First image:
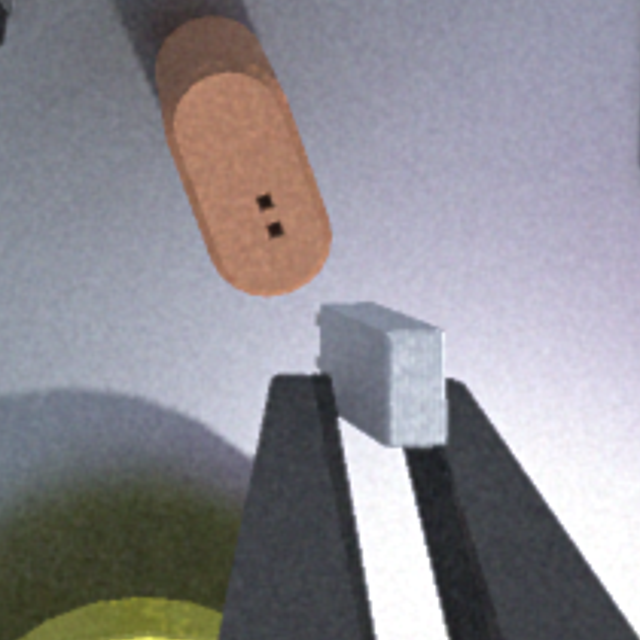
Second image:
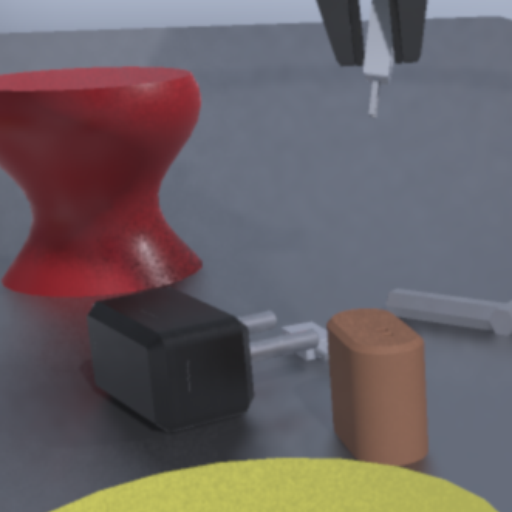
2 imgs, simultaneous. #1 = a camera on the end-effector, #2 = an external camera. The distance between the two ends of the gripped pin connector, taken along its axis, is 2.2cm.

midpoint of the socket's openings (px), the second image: (385, 332)
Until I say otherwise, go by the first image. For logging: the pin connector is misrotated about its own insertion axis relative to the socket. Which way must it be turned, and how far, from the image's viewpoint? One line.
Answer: counterclockwise 21 degrees
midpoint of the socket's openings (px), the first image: (270, 216)
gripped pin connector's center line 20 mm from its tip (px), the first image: (406, 383)
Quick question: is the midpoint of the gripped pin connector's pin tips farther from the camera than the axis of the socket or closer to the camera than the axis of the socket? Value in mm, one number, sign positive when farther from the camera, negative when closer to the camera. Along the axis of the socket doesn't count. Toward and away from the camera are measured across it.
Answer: -3.7
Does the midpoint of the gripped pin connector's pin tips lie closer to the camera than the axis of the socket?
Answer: yes
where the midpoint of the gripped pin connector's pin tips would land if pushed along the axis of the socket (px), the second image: (383, 326)
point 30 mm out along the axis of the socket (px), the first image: (308, 330)
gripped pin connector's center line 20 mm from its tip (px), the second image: (385, 5)
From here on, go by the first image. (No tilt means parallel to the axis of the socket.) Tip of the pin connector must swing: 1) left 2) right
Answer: 2
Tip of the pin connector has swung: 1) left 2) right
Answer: 1
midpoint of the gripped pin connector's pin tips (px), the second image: (372, 115)
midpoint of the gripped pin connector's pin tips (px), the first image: (321, 339)
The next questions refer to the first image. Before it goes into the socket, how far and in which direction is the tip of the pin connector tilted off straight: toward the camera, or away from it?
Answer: 12° away from the camera
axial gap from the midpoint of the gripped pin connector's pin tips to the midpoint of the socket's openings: 40.0 mm
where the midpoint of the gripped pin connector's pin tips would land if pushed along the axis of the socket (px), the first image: (266, 184)
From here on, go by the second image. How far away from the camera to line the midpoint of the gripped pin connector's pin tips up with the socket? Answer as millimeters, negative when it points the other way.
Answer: -3.8
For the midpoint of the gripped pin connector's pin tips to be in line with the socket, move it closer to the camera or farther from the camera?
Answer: closer
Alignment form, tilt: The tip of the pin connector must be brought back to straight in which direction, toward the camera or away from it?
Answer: The tip must be brought back 16° away from the camera.
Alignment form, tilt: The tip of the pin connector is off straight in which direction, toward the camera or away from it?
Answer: The tip is off straight by 16° toward the camera.
